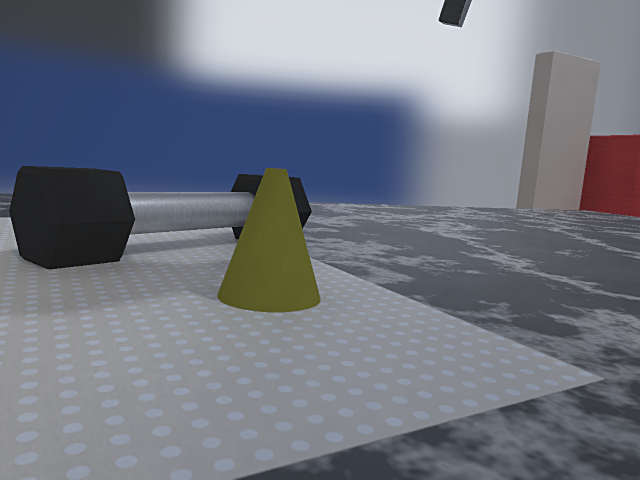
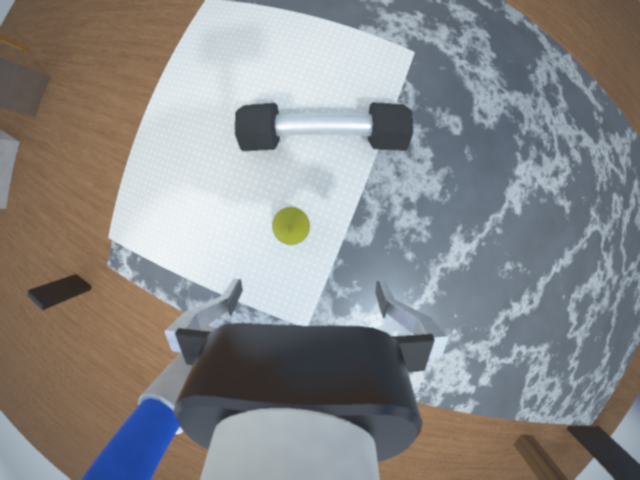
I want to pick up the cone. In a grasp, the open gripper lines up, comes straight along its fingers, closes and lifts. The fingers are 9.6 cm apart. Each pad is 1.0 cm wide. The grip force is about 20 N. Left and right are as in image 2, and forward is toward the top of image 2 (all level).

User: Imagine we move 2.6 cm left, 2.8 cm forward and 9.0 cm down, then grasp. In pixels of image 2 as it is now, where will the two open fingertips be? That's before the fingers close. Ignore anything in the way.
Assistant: [241, 233] and [334, 234]

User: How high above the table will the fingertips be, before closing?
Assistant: 3.8 cm

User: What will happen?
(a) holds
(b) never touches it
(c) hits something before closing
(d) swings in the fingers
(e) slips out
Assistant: a

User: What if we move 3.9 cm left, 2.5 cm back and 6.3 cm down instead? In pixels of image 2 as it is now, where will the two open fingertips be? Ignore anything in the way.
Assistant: [224, 290] and [321, 293]

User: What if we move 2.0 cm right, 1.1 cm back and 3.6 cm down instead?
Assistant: [277, 286] and [389, 286]

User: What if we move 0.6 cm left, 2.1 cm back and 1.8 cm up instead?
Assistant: [229, 320] and [370, 323]

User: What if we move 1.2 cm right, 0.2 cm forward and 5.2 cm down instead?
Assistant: [271, 267] and [378, 267]

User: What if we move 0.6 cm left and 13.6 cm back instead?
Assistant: [251, 422] and [357, 426]

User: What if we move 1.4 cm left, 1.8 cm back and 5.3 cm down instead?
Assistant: [244, 287] and [348, 289]

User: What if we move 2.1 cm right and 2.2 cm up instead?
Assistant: [264, 295] and [413, 295]

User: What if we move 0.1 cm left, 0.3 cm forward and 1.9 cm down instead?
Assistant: [247, 275] and [370, 276]
